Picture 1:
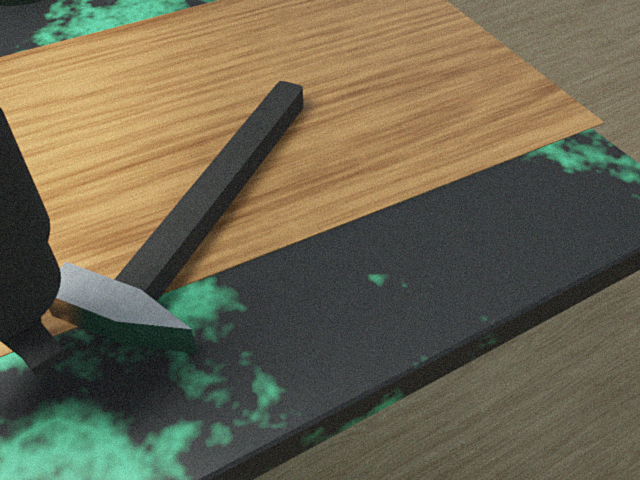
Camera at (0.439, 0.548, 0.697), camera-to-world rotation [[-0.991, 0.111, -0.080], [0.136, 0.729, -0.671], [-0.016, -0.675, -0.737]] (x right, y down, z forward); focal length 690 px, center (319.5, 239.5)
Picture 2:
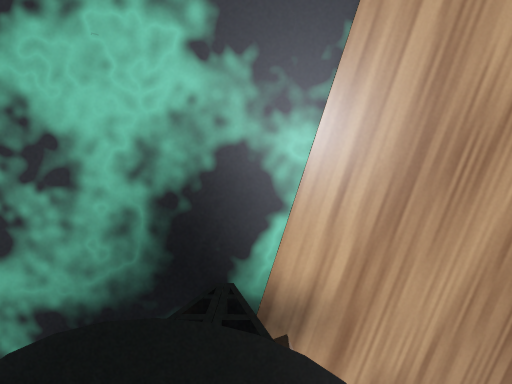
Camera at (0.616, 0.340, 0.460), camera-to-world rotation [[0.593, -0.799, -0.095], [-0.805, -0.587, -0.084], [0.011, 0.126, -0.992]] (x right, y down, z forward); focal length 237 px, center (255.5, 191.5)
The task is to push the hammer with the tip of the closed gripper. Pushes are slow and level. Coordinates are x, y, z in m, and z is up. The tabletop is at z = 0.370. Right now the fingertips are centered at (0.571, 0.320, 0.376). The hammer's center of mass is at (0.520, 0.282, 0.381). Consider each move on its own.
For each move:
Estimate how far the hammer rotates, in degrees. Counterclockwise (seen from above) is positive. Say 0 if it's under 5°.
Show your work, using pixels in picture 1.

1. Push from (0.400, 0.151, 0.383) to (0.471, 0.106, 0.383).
Center of mass: (128, 289)
Path: (304, 127) to (204, 100)
Looking along the push, its line passes 0.175 m right of the center of mass.
Pushing on the right turns it counterclockwise.
Answer: 21

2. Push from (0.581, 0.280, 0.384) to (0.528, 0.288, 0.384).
Center of mass: (128, 289)
Path: (21, 295) to (114, 296)
Looking along the push, its line passes 0.007 m right of the center of mass.
Pushing on the right turns it counterclockwise.
Answer: 10

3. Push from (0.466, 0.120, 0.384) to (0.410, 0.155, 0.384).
Center of mass: (128, 289)
Path: (211, 110) to (291, 131)
Looking along the push, its line passes 0.166 m left of the center of mass.
Pushing on the left turns it clockwise.
Answer: -12
